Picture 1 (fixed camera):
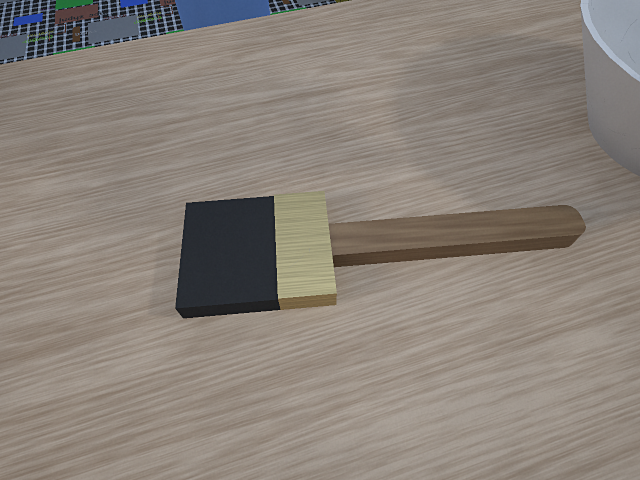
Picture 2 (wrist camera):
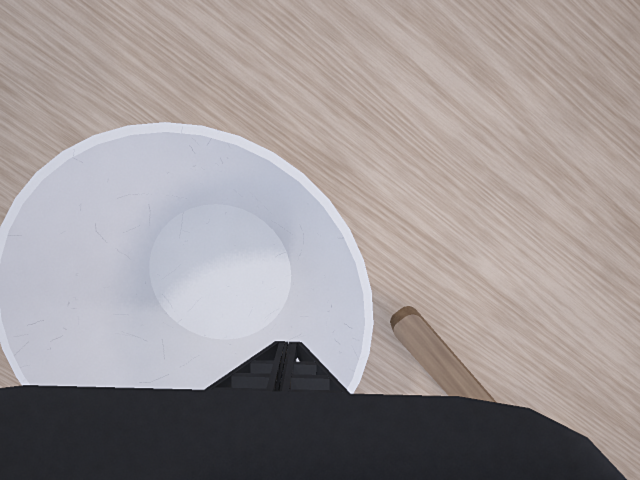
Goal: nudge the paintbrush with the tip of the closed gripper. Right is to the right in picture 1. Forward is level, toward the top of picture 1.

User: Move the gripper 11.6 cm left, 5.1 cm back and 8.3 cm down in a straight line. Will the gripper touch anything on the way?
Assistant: No
